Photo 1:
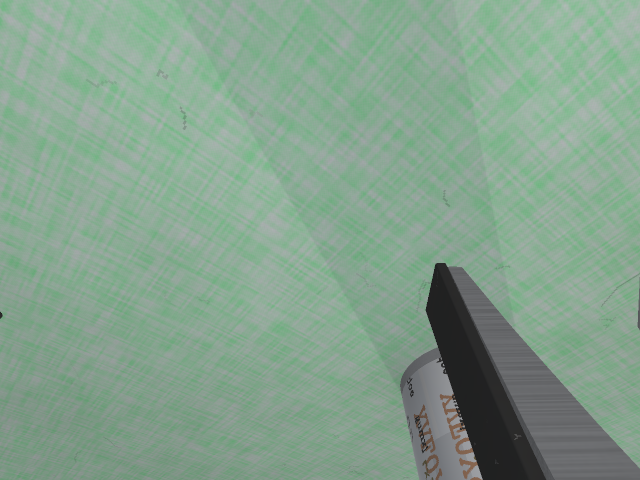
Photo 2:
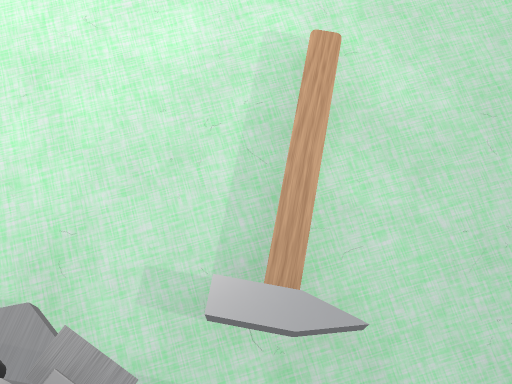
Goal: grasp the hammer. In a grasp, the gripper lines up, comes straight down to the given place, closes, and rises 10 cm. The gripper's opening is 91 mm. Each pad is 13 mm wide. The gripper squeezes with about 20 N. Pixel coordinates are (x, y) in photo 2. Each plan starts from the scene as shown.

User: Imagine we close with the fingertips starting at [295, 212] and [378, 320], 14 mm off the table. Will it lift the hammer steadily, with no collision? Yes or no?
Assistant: No

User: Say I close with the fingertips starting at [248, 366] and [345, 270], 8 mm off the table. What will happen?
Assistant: It's held firmly, and lifts cleanly.
